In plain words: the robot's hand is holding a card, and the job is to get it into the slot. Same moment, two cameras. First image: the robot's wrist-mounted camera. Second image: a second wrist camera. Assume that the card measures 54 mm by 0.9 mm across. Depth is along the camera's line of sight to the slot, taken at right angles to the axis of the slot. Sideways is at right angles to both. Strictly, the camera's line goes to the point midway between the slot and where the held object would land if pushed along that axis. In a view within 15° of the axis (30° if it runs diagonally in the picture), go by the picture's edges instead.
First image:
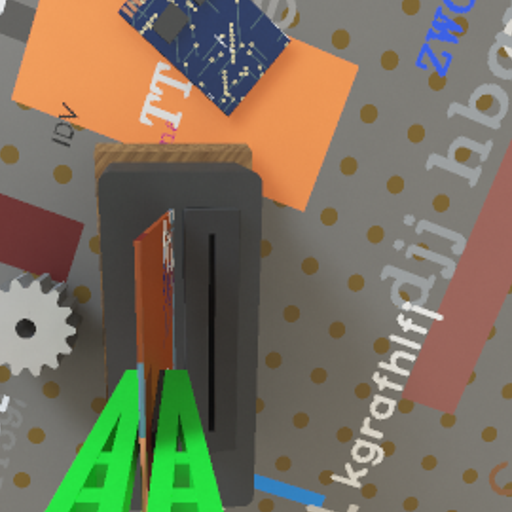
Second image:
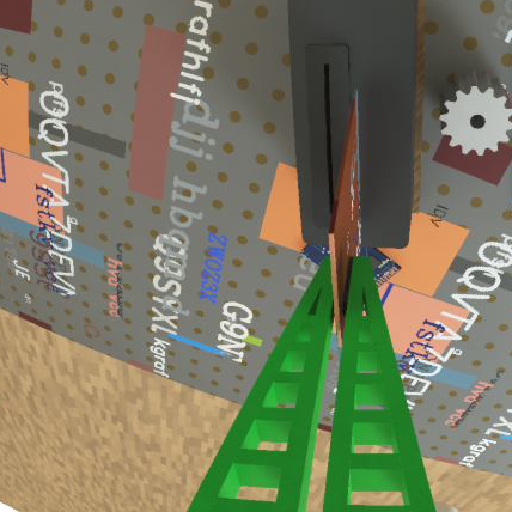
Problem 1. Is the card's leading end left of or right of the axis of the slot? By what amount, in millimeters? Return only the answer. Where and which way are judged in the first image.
Left, 8.6 mm
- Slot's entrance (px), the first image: [211, 338]
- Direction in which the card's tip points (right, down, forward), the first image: [0.00, -0.28, 0.96]
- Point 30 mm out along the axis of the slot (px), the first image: [224, 377]
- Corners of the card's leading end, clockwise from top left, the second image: [354, 92], [357, 92], [361, 228], [358, 228]
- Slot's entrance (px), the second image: [329, 142]

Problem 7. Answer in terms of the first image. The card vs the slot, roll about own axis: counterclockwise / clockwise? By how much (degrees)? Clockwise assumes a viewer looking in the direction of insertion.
0 degrees
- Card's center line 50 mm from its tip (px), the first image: [159, 369]
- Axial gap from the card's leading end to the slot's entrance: 3.4 mm
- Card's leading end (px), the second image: [358, 164]

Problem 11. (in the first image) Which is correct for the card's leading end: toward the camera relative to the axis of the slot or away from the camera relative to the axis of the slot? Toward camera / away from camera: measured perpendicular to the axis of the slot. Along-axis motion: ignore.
Toward

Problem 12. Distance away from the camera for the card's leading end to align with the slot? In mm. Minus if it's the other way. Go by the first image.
+8.9
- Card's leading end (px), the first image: [172, 317]
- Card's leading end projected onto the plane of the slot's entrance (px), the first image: [172, 314]
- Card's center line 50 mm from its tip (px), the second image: [349, 247]

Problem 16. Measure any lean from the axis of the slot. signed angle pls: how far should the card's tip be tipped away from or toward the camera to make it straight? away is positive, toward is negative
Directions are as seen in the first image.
-6°

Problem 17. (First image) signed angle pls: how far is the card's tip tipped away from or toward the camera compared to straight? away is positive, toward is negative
+6°
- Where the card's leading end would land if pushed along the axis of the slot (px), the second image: [359, 161]
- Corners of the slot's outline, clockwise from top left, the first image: [209, 237], [215, 237], [214, 429], [208, 429]

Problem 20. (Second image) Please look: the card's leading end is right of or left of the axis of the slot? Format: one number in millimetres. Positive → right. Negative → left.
+12.3

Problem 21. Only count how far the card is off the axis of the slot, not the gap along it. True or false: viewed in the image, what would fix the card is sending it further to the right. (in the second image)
False

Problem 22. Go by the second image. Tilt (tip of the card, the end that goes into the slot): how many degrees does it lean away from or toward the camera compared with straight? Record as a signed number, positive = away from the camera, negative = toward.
-2°

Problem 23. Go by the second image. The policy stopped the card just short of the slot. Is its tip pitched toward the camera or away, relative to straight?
Its tip is pitched toward the camera.
